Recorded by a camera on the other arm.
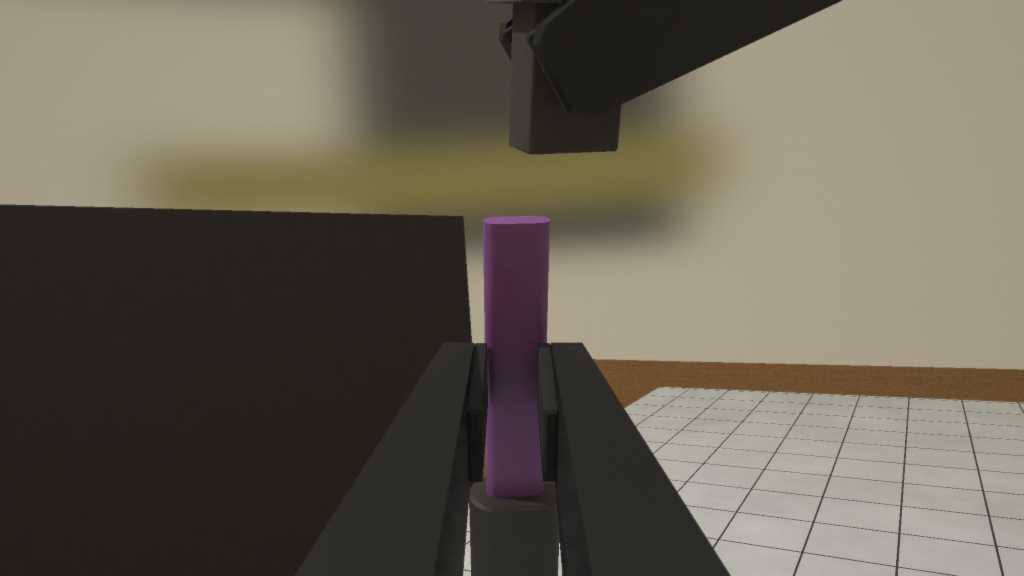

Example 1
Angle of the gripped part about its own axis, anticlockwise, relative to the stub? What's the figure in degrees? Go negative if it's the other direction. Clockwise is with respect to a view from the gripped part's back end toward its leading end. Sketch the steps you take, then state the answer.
Across its leading end, its midline runs from [517, 150] to [605, 147]
Matched to the stub, that would run from [514, 147] to [610, 149]
So it's rolled about 17° anticlockwise
So: 17
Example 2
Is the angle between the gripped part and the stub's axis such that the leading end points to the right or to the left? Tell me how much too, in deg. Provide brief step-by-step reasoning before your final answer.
Leading end at [562, 148]
10 mm back along its center line: [566, 81]
If it were straight, that would be at [564, 81]
The difference has a component of 1.8 px to the right
At about 6.66 px/mm, that's 1.8 / 6.66 = 0.3 mm
Its back end leans asin(0.3 / 10) = 2° that way, so its leading end points to the left
So: left, 2 degrees
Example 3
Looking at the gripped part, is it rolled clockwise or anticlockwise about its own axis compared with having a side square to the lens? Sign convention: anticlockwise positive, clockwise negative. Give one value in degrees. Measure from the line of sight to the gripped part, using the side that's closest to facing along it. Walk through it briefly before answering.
Across its leading end, its midline runs from [517, 150] to [605, 147]
Square to the camera, that would run from [514, 146] to [611, 150]
So it's rolled about 27° anticlockwise
So: 27
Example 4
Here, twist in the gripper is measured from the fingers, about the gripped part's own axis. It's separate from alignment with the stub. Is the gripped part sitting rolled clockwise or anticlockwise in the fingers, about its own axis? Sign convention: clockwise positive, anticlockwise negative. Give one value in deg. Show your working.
Across its leading end, its midline runs from [517, 150] to [605, 147]
Square in the fingers, that would run from [515, 148] to [608, 148]
So it's rolled about 10° anticlockwise
So: -10
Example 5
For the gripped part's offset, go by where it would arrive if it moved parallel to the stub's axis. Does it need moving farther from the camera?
No.
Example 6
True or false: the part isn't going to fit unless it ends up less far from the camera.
True
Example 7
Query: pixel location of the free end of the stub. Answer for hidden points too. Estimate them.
[516, 219]
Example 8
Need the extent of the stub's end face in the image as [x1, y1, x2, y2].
[483, 215, 550, 224]
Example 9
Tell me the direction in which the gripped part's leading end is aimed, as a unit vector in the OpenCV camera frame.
[-0.03, 0.93, 0.37]
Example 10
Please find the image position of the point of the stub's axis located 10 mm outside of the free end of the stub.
[516, 157]
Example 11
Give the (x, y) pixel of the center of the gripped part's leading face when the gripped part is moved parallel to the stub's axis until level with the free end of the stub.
[560, 218]
